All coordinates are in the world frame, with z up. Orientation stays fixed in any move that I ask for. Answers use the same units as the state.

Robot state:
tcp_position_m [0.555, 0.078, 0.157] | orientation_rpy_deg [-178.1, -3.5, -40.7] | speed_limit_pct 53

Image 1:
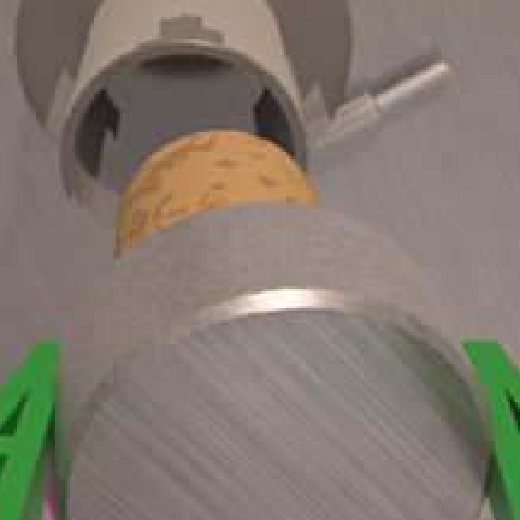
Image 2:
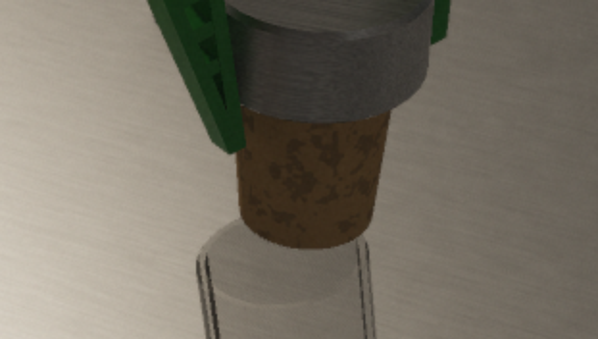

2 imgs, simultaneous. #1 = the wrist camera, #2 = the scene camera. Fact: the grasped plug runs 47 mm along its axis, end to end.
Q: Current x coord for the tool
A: 0.555 m
